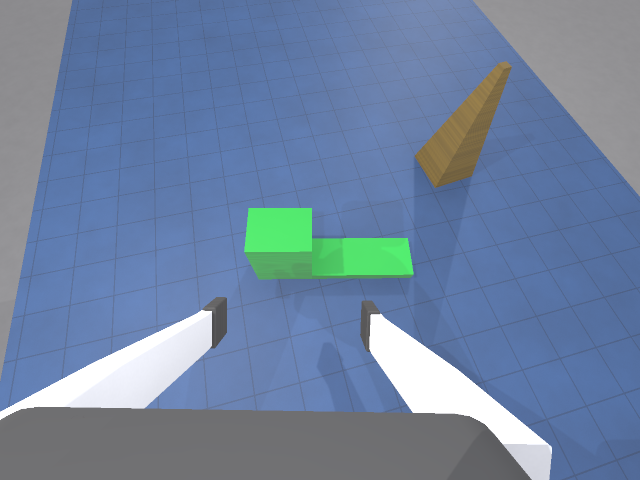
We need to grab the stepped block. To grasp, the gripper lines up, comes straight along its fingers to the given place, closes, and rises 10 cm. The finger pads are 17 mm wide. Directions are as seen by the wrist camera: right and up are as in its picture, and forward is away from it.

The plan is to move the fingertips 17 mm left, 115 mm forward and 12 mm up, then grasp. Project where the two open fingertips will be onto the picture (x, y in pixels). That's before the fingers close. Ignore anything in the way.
(248, 270) and (325, 272)

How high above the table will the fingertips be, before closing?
25 mm

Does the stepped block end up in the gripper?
Yes.

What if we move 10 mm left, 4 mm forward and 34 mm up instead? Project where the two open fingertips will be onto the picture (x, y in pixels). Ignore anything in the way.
(211, 252) and (342, 256)

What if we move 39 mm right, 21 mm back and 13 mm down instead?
(296, 354) and (450, 357)

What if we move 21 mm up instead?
(227, 275) and (360, 279)

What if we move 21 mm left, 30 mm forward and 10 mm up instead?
(208, 287) and (320, 290)
